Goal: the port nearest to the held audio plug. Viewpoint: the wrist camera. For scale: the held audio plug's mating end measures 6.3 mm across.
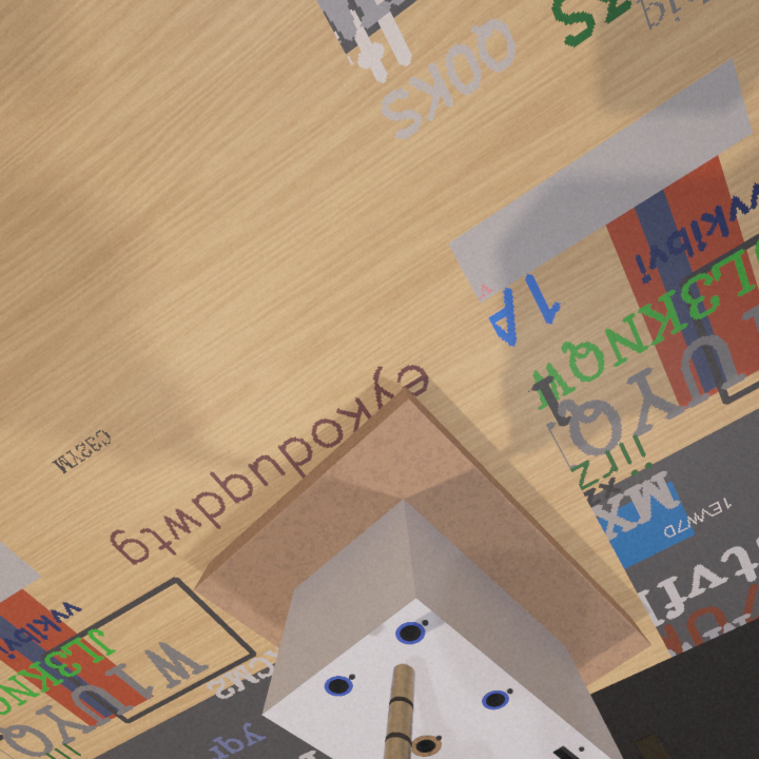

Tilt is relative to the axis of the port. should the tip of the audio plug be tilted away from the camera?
no
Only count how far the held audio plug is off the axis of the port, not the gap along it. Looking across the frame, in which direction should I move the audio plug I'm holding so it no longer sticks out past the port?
To the right.
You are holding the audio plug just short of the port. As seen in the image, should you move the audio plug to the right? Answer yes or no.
Yes
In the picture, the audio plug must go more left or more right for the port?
More right
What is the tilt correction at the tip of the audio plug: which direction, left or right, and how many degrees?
Left, 9°
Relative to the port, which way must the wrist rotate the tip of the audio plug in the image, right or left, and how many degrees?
Left, 9 degrees
